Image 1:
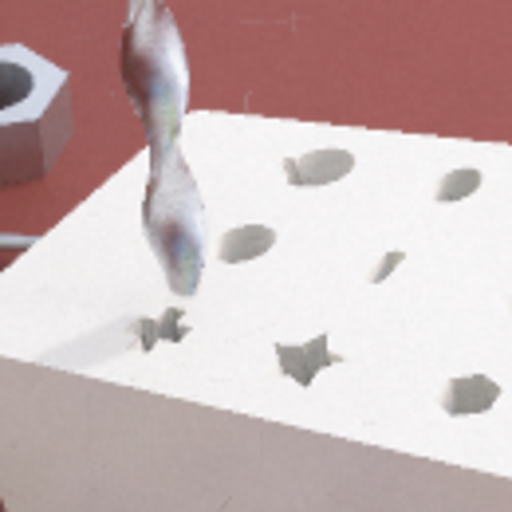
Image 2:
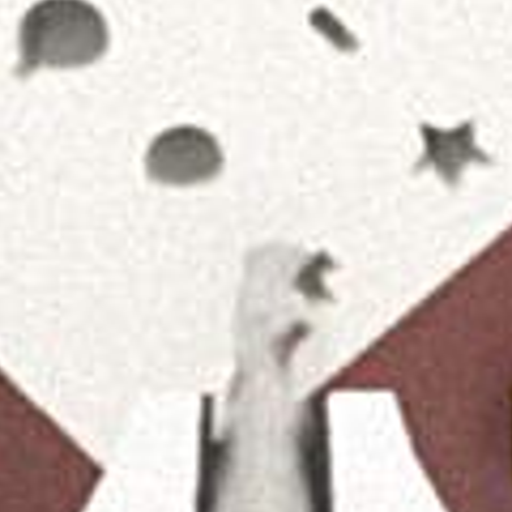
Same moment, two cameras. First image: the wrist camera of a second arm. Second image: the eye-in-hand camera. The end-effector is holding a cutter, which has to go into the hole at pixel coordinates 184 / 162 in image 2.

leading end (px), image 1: (182, 284)
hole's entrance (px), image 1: (243, 243)
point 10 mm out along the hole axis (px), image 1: (224, 176)
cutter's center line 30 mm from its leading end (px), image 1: (151, 49)
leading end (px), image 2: (275, 257)
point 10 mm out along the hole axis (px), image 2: (185, 207)
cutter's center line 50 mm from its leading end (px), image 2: (264, 488)
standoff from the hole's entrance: 3.0 mm
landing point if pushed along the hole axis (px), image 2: (274, 244)
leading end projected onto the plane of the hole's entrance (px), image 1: (188, 304)
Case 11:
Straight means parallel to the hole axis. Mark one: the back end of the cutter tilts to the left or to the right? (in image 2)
left
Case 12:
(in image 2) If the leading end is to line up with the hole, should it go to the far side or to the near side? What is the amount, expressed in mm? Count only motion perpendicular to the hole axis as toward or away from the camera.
near side, 10.0 mm
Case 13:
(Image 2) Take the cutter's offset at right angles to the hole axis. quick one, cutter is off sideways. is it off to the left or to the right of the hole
to the right
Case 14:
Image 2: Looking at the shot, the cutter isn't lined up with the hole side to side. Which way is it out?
Right
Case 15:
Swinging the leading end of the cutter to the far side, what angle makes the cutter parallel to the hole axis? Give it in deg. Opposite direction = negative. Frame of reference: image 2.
-9.0
